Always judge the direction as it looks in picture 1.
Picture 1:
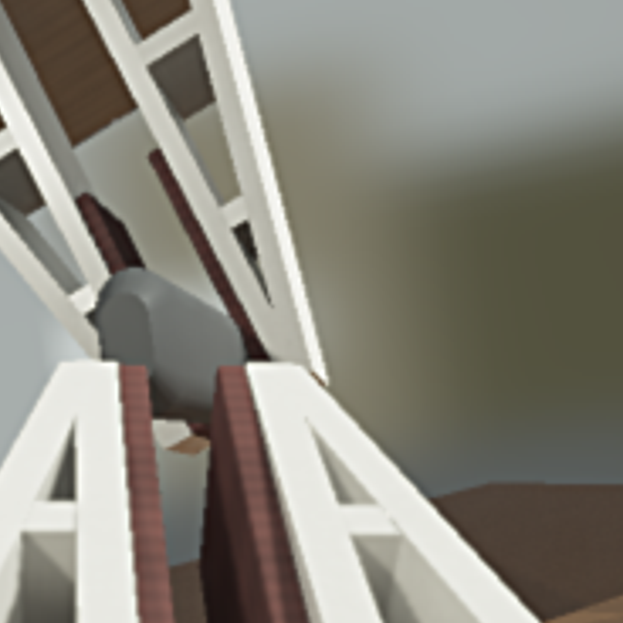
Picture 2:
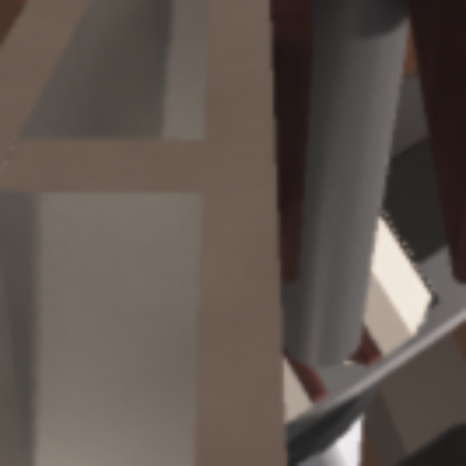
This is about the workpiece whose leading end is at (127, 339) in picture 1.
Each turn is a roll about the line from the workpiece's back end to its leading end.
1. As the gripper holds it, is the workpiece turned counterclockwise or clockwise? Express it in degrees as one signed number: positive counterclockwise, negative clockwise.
-20
